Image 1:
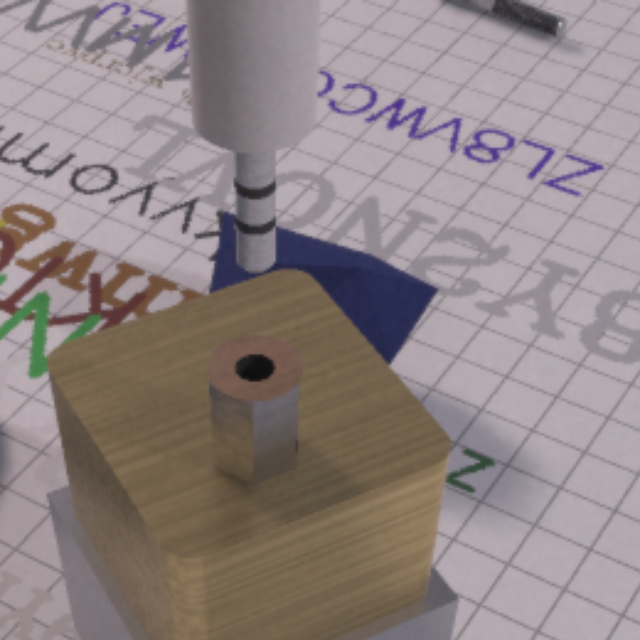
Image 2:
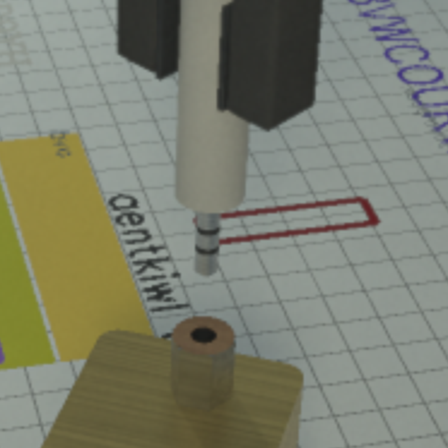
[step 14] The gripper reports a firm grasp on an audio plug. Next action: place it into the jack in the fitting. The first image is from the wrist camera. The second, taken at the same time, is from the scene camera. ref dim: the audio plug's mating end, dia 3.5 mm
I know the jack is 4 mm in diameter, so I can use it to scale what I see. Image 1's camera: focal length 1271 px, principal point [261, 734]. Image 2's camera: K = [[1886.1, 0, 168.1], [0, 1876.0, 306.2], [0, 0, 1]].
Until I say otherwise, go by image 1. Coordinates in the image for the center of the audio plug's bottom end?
[255, 263]
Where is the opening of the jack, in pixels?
[254, 368]
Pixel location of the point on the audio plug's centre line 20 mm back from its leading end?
[253, 42]
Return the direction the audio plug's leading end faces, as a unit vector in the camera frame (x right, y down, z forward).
[0.01, 0.54, 0.84]
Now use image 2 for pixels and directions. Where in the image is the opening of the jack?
[203, 335]
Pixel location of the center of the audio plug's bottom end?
[205, 271]
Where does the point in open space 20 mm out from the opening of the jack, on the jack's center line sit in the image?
[208, 227]
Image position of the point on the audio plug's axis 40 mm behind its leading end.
[217, 32]
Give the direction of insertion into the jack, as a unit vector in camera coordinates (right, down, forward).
[-0.02, 0.79, 0.61]
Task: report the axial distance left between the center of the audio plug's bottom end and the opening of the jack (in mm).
12.0 mm
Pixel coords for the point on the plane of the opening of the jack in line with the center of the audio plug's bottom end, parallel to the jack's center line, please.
[202, 334]
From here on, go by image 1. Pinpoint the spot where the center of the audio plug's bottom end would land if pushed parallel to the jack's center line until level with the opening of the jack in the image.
[256, 368]
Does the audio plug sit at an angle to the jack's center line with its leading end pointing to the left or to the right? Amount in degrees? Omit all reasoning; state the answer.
0°
